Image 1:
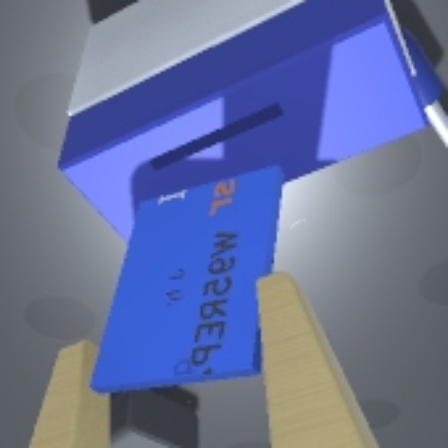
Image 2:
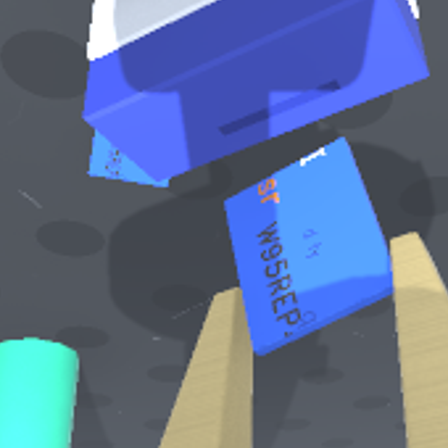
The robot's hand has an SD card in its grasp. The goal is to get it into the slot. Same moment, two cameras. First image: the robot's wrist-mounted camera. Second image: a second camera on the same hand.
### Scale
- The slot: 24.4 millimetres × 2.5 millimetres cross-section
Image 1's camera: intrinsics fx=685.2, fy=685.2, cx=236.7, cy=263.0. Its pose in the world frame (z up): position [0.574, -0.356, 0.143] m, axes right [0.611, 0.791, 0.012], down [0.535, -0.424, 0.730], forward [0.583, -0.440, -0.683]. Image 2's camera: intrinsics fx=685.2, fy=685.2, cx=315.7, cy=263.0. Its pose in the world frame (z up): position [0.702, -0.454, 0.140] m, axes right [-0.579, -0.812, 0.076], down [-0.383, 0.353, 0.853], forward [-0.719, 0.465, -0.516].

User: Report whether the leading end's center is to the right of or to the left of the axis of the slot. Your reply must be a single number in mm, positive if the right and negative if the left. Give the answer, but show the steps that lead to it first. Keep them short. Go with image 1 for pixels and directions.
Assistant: Leading end at [208, 187], slot at [214, 138]
Gap along the axis ≈ 13.9 mm
Pushed straight in, it lands at [210, 132]
Its miss has a component of 3.9 px to the left
Scale that way ≈ 6.09 px/mm
Offset = 3.9 / 6.09 = 0.6 mm
Final answer: -0.6

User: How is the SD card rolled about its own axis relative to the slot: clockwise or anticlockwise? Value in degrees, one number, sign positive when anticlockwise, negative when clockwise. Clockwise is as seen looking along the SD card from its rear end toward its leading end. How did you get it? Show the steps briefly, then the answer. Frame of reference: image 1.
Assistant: Across its leading end, its midline runs from [143, 205] to [281, 168]
Matched to the slot, that would run from [143, 205] to [281, 168]
So it's rolled about 0°
Final answer: 0

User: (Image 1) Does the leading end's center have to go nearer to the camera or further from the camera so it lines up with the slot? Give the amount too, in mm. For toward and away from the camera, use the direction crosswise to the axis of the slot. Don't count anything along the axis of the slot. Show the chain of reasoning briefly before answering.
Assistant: Image 1: leading end at [208, 187], slot at [214, 138]
Image 2: leading end at [284, 172], slot at [277, 108]
Let g be the gap along the axis, d the offset away from image 1's camera, and s the offset to the right in image 1
s ≈ -0.6 mm
In image 1 it looks 7.4 mm out along the axis: 0.6 g + 0.8 d = 7.4
In image 2 it looks 10.9 mm out along the axis: 0.72 g - 0.69 d - 0.05 s = 10.9
Solving: g = 13.9 mm, d = -1.2 mm
Final answer: Further, 1.2 mm

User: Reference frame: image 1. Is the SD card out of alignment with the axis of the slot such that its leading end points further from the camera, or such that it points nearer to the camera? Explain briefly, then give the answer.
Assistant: If it were straight, the SD card would be seen about 41° from end-on
It's seen about 49° from end-on
Its rear end leans 49 - 41 = 8° further from the camera, so its leading end points nearer to the camera
Final answer: Nearer
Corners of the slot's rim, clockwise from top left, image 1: [147, 160], [277, 102], [284, 114], [155, 170]
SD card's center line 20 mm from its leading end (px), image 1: [186, 300]
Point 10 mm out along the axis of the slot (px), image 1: [213, 177]
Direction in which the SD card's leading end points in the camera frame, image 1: [0.13, -0.81, 0.57]
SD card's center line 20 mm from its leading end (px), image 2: [309, 258]
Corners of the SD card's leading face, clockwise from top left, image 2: [223, 200], [343, 135], [348, 143], [230, 206]
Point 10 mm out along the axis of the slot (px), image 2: [280, 150]
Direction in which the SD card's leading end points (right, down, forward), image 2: [-0.22, -0.76, 0.61]
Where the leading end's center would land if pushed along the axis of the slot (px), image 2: [281, 113]

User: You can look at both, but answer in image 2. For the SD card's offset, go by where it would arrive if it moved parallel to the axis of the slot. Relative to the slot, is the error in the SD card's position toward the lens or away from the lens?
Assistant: Away from the lens

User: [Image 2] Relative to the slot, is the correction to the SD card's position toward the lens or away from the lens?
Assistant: Toward the lens
